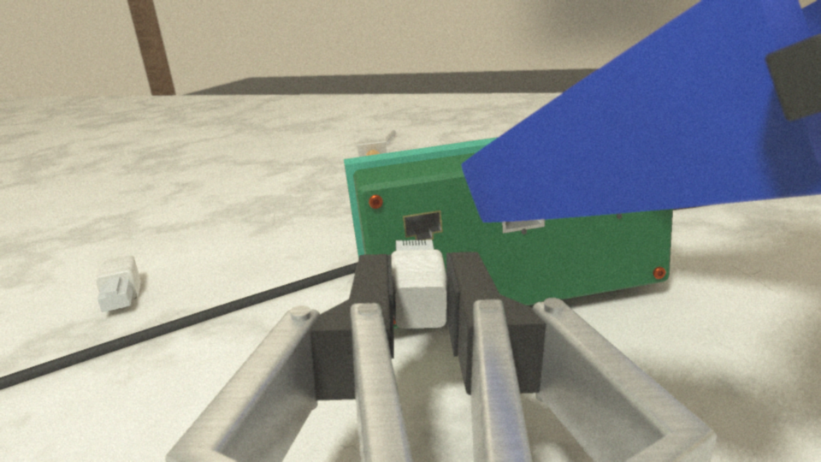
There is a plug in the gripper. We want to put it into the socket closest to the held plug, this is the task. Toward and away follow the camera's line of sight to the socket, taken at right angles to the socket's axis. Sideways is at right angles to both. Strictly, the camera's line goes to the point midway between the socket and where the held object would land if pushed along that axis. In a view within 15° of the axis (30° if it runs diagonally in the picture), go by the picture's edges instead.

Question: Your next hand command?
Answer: Swing the plug's tail end 7° right, pivoting on its tip. Twist it 5° counterclockwise, as seen from its tail end. Shift the plug 6.2 mm right and 3.4 mm closer to the camera. Then guide it straight in.
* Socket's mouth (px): (422, 224)
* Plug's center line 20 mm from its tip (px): (417, 278)
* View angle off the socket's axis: 23°
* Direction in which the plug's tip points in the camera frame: [-0.05, -0.41, 0.91]
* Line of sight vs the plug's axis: 26°
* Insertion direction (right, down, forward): [-0.15, -0.36, 0.92]
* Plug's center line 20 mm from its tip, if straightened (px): (424, 275)
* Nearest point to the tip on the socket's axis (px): (427, 232)
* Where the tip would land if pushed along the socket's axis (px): (410, 240)
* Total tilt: 7°
